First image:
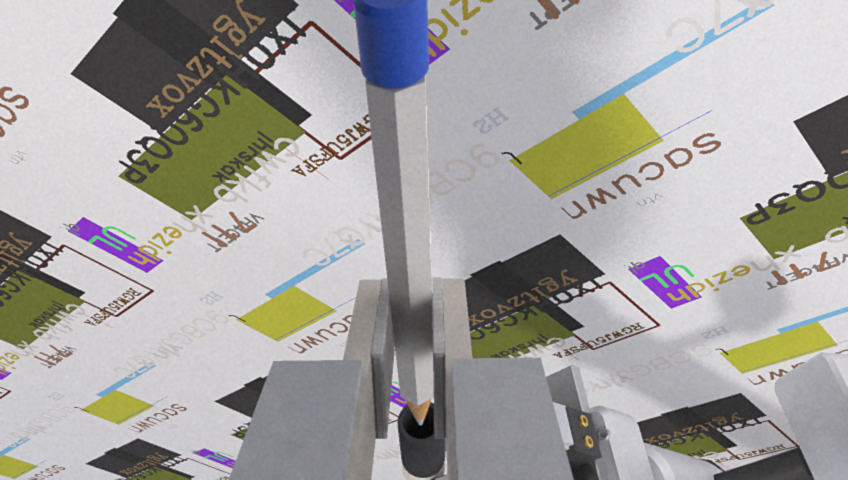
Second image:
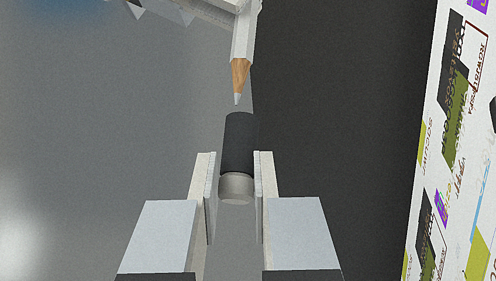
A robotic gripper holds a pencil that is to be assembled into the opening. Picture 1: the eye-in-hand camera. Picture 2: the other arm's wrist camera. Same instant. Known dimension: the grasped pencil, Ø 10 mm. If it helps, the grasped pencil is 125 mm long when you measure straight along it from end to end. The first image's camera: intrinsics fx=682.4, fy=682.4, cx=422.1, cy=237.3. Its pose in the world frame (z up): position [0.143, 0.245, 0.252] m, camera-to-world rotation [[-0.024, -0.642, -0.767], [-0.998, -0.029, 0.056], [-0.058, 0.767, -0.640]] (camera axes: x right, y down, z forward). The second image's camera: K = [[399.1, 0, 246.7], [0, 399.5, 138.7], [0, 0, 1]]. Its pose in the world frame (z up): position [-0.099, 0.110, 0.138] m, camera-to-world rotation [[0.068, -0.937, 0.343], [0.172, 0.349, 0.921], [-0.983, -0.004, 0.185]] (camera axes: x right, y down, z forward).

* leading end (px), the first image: (420, 423)
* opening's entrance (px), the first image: (421, 421)
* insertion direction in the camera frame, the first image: [0.02, 0.65, 0.76]
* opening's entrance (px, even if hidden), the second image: (242, 118)
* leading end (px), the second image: (236, 105)
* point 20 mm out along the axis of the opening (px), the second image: (247, 74)
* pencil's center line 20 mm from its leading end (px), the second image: (241, 62)
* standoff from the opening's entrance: 5.7 mm
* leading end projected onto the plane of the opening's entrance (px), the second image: (234, 118)
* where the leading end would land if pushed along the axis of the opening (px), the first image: (420, 432)
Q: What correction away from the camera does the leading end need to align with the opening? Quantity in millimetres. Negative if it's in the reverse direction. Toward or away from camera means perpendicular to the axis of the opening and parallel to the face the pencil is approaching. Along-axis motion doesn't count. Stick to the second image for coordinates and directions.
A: -0.7
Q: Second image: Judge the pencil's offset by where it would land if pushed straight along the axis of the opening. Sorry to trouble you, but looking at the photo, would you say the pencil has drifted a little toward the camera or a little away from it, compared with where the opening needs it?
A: away
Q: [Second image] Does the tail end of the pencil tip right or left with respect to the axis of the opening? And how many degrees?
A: 1° right
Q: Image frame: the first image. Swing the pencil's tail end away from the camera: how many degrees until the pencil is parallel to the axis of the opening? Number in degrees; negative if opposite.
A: -1
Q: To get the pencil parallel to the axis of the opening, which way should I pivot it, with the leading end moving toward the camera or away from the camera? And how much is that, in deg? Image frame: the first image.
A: 1° away
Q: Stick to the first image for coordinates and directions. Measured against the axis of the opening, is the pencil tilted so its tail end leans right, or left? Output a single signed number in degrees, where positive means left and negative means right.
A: 0
